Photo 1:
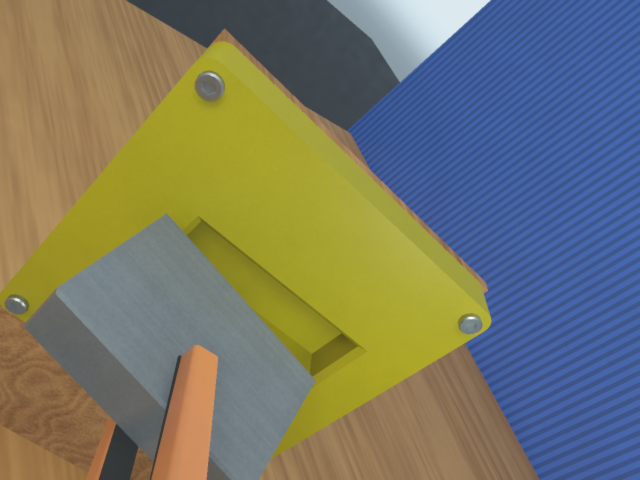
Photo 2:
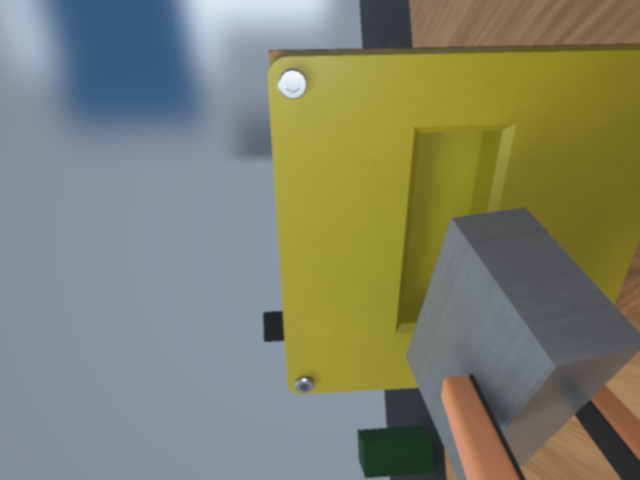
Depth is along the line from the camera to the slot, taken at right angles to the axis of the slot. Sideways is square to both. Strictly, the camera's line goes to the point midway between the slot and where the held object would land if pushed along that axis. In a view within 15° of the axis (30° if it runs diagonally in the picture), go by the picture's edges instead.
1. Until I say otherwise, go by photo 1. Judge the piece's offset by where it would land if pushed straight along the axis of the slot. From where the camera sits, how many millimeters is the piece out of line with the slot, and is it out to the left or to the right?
9.2 mm, to the left
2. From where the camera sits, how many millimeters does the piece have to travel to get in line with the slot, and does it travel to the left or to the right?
9.2 mm, to the right
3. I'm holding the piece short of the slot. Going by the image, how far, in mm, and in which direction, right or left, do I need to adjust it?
9.2 mm, right
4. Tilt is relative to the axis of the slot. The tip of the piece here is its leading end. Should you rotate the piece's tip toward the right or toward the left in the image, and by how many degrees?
Toward the left, 19°
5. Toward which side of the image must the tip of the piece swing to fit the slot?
Left
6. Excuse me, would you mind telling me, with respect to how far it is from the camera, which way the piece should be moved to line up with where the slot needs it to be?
Farther from the camera
